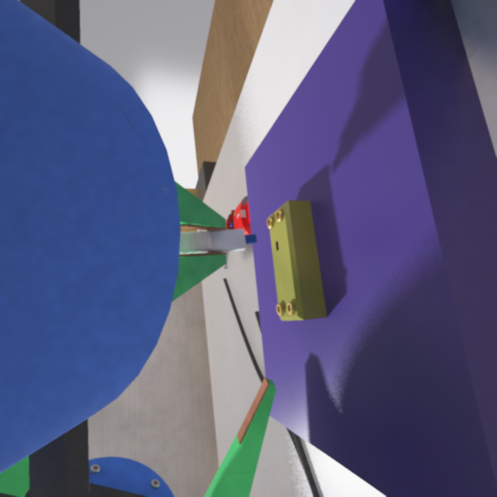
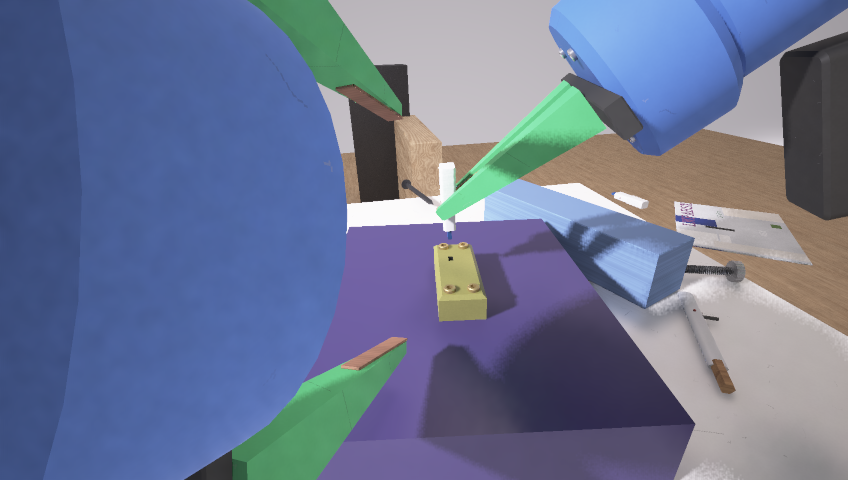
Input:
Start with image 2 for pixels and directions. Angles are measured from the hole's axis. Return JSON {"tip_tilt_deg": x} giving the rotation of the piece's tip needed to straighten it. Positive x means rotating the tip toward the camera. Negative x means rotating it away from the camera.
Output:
{"tip_tilt_deg": 3}
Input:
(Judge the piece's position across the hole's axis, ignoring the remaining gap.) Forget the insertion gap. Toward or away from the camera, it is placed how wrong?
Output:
Too far away from the camera
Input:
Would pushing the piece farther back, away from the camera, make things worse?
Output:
Yes
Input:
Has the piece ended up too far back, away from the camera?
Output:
Yes
